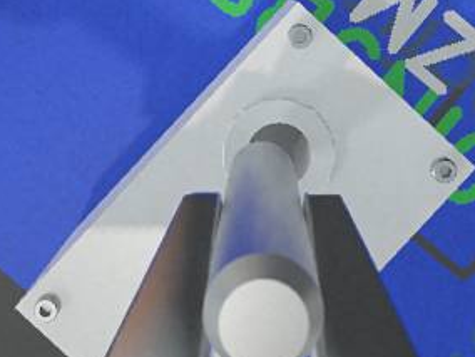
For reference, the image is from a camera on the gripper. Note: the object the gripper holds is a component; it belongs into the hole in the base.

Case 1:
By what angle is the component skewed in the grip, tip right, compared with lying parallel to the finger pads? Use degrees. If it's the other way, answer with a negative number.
0

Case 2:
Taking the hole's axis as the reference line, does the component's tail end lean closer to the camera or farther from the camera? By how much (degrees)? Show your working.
Tip at (262, 171)
50 mm back along its center line: (263, 315)
If it were straight, that would be at (262, 332)
The difference has a component of 16.3 px closer to the camera
At about 8.63 px/mm, that's 16.3 / 8.63 = 1.9 mm
Its tail end leans asin(1.9 / 50) = 2° that way, so its tip points farther from the camera
Answer: Closer, 2 deg

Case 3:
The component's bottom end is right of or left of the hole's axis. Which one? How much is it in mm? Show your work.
Tip at (262, 171), hole at (278, 155)
Gap along the axis ≈ 5.4 mm
Pushed straight in, it lands at (261, 162)
Its miss has a component of 17.3 px left
Scale that way ≈ 4.4 px/mm
Offset = 17.3 / 4.4 = 3.9 mm
Answer: Left, 3.9 mm

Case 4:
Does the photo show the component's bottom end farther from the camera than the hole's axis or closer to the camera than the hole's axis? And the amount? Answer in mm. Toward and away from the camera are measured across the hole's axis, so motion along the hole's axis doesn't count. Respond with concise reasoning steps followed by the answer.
Tip at (262, 171), hole at (278, 155)
Gap along the axis ≈ 5.4 mm
Pushed straight in, it lands at (261, 162)
Its miss has a component of 6.8 px farther from the camera
Scale that way ≈ 4.4 px/mm
Offset = 6.8 / 4.4 = 1.5 mm
Answer: Farther, 1.5 mm

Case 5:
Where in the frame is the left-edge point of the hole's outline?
(246, 156)

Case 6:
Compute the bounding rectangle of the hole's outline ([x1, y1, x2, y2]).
[246, 122, 311, 187]

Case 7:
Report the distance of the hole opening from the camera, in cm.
11.8 cm

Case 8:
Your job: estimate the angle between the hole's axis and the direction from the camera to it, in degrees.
19 deg

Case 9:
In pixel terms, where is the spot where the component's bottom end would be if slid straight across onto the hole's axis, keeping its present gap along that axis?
(279, 163)
